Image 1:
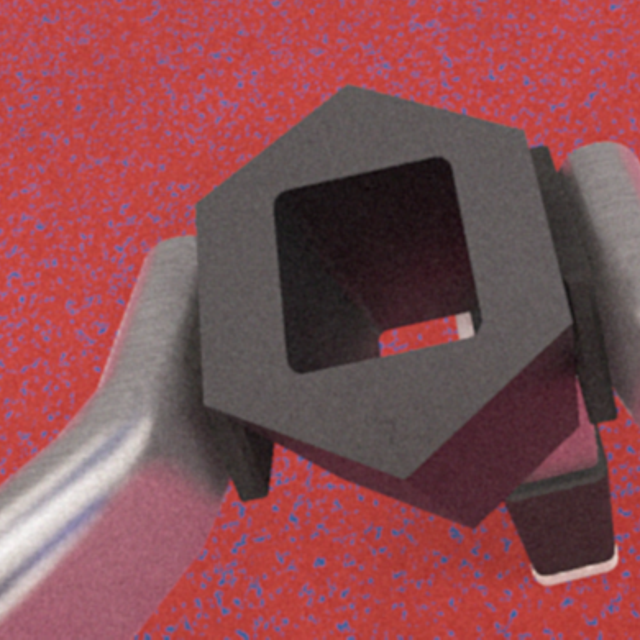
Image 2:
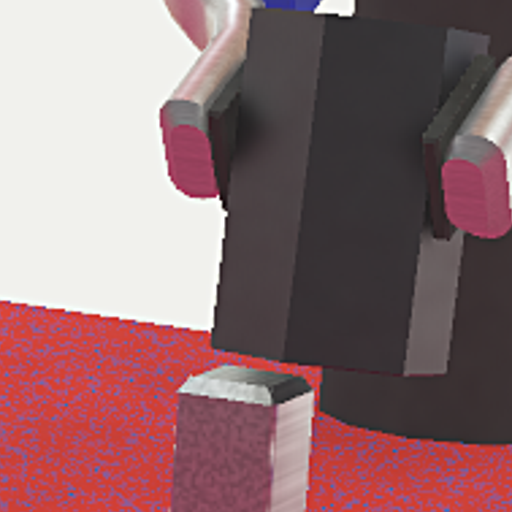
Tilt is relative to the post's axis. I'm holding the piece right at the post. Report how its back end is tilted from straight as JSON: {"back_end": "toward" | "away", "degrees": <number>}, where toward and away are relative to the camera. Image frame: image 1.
{"back_end": "toward", "degrees": 8}
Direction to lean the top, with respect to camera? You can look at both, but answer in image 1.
Away from the camera.
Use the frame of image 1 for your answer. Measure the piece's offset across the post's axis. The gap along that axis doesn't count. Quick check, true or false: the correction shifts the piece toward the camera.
False
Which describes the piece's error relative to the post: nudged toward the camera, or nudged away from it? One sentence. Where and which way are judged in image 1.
It's nudged toward the camera.
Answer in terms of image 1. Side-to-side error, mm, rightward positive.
-8.6 mm
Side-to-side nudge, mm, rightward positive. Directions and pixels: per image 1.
8.6 mm
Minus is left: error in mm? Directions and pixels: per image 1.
-8.6 mm
